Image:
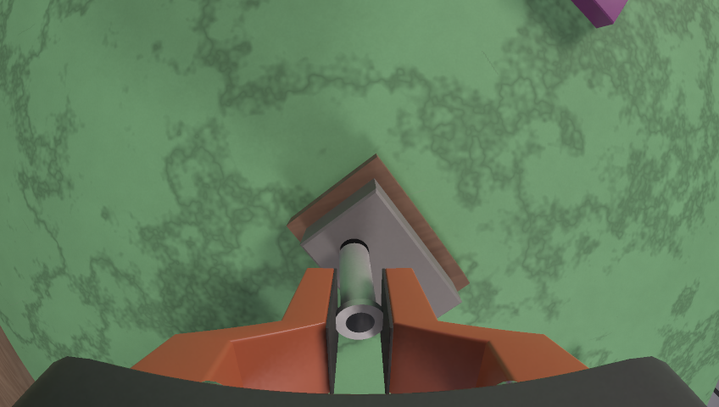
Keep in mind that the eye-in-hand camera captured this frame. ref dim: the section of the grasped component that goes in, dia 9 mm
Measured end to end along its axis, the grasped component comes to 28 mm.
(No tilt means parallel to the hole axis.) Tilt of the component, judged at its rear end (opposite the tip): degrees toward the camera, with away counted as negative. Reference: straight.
-11°
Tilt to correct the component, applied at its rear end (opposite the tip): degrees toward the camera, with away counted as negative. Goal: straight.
11°
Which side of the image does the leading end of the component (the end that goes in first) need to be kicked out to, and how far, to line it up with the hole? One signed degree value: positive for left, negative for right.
-4°
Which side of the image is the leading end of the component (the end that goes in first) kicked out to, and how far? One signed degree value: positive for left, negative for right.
4°
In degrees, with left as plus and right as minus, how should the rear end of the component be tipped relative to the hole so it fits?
+4°
